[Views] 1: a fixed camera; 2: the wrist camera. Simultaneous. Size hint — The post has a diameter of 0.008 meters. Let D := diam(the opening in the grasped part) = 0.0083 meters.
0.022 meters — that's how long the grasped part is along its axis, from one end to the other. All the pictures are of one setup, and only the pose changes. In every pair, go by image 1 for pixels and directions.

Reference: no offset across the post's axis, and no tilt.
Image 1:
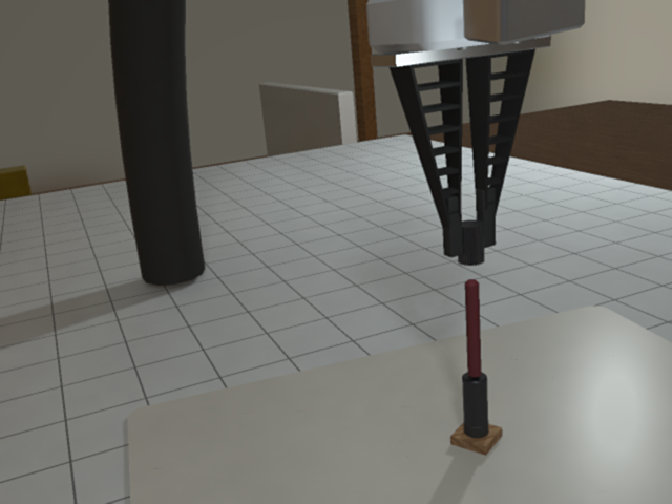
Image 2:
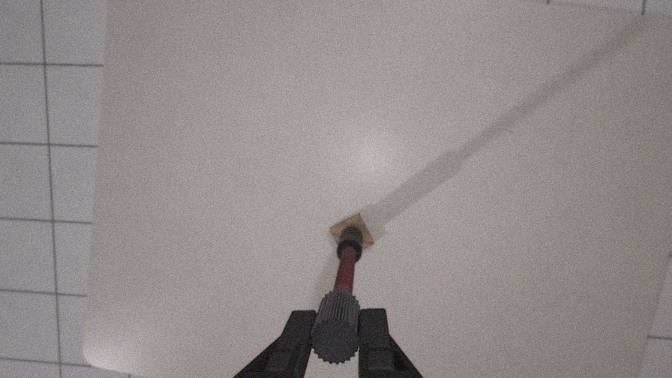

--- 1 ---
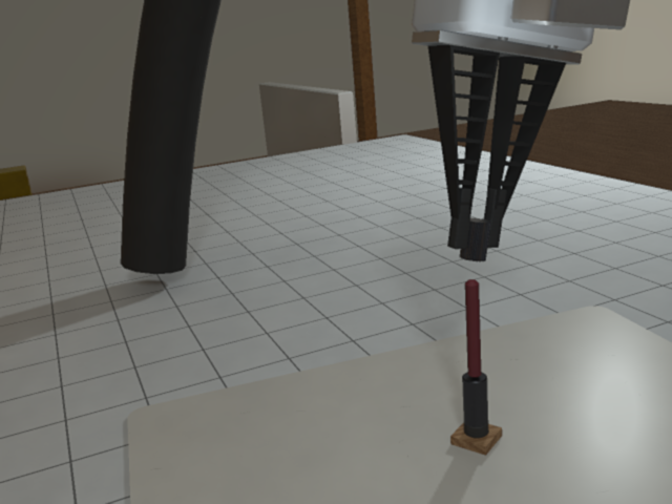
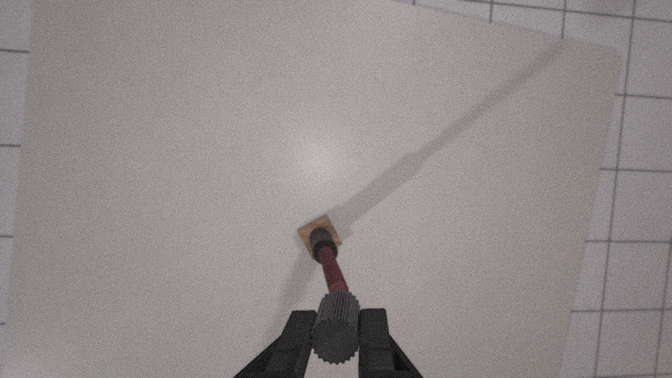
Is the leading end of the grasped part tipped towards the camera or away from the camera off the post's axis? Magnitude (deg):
Towards, 7.7°
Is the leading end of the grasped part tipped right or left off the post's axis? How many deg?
Left, 9.1°
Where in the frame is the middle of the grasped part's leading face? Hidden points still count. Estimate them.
[472, 258]
